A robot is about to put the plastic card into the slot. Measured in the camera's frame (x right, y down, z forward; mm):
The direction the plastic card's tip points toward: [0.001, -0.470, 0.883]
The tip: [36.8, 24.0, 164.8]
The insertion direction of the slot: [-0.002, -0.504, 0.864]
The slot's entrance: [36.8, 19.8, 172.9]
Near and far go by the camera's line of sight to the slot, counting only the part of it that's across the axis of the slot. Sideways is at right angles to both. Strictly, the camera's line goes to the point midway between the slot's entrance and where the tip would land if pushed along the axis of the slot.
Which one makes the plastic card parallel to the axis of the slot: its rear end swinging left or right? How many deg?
1 deg left

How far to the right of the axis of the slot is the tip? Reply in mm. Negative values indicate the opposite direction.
+0.2

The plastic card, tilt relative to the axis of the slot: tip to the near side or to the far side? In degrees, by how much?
2 deg to the far side
